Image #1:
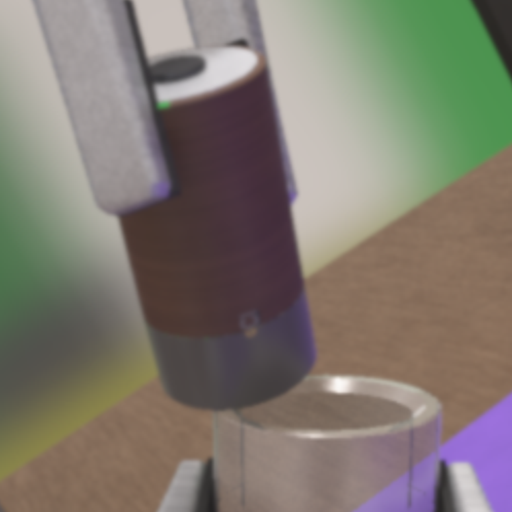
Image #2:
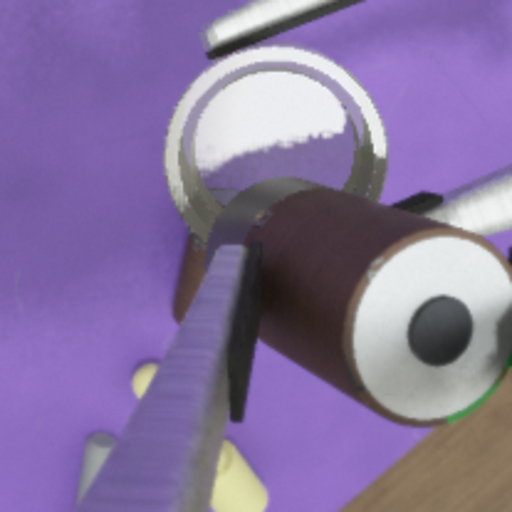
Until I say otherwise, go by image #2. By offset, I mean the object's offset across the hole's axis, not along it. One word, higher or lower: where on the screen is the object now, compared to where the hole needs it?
lower
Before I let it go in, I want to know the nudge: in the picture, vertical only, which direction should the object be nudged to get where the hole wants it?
Up
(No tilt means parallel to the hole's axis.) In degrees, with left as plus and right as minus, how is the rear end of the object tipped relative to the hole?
-22°
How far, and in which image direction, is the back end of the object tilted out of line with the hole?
22° to the right
